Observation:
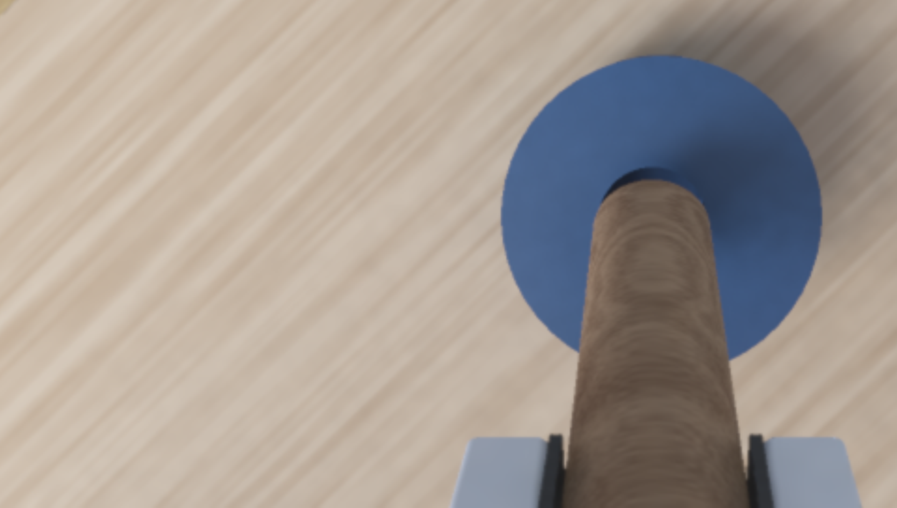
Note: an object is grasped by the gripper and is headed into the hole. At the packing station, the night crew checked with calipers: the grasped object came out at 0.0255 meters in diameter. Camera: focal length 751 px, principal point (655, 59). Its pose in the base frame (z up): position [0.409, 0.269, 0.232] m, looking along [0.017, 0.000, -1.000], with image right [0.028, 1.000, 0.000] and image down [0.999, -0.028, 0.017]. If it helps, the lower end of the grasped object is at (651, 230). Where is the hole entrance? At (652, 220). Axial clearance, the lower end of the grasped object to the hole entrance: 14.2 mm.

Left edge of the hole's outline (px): (598, 220)
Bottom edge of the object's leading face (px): (651, 279)
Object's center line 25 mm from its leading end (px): (652, 307)
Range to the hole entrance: 18.2 cm
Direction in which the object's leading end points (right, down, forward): [-0.01, -0.36, 0.93]
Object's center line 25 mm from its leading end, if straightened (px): (650, 264)
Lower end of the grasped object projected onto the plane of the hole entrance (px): (652, 216)
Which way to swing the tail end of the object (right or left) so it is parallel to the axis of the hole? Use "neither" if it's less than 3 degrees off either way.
neither
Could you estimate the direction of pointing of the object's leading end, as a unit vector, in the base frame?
[-0.34, 0.00, -0.94]
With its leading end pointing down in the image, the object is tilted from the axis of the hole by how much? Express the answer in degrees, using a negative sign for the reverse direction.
-20
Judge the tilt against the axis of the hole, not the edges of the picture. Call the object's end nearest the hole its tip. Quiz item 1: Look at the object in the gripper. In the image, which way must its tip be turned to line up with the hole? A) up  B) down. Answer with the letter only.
B
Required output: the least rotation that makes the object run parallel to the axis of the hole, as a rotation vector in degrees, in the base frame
[0, -20, 0]
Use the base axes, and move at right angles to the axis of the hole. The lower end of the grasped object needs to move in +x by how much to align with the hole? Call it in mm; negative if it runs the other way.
1.1
